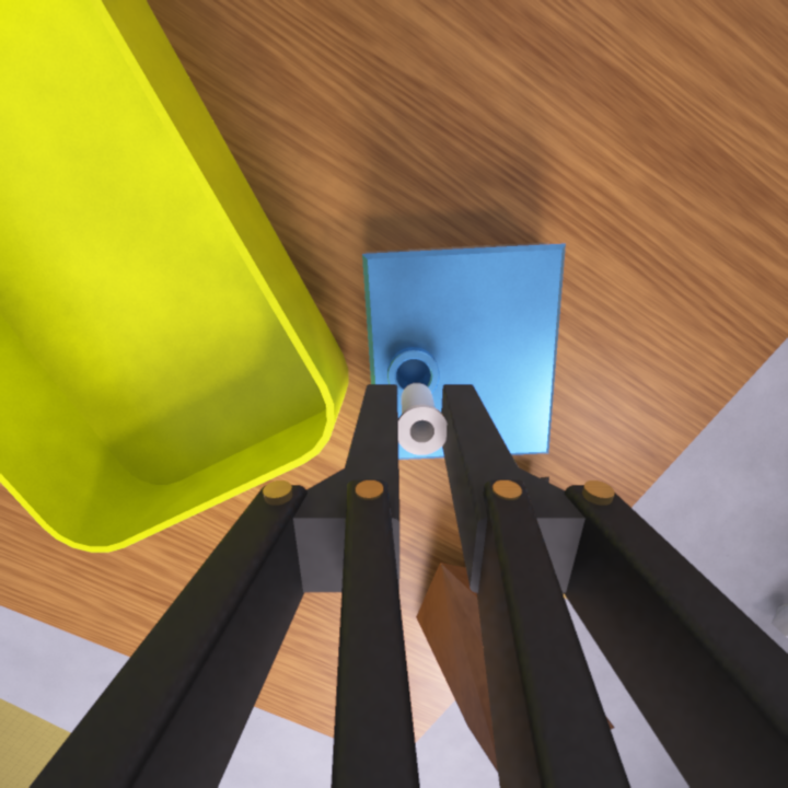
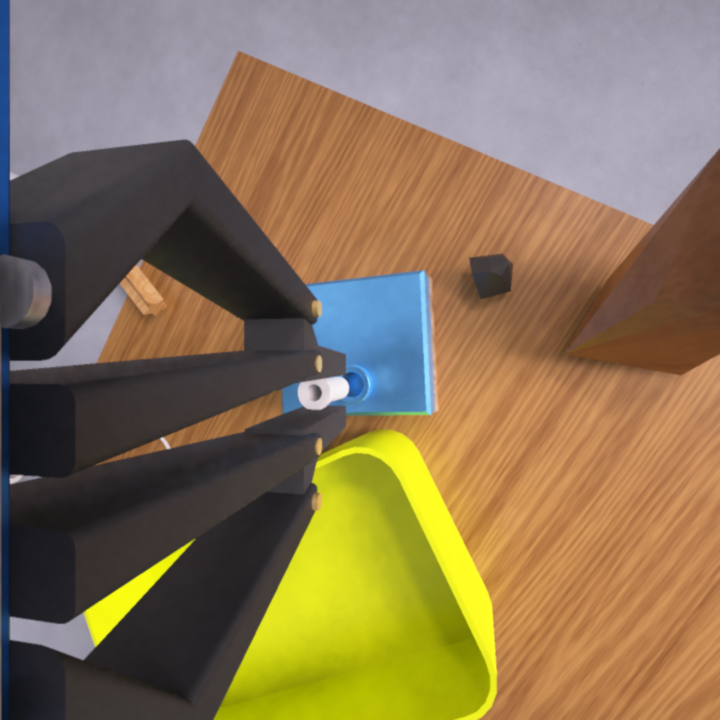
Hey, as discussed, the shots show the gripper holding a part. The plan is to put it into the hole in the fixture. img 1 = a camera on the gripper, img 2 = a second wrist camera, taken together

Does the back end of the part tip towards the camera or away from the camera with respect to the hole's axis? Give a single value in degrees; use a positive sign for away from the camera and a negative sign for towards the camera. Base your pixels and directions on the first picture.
0.0
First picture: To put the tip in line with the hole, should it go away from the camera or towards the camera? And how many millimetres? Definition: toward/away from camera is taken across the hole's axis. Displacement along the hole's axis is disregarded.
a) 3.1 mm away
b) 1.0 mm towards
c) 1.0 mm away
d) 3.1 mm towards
b
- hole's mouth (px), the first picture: [413, 376]
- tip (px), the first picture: [416, 398]
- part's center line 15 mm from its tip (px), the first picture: [419, 415]
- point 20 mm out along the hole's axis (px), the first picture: [416, 393]
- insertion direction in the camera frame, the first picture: [0.00, -0.32, 0.95]
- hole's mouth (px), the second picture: [351, 384]
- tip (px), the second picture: [338, 387]
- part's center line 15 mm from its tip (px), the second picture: [325, 390]
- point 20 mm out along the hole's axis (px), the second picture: [337, 387]
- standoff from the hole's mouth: 21.4 mm
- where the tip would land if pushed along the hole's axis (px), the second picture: [353, 384]
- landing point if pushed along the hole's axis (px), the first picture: [413, 379]
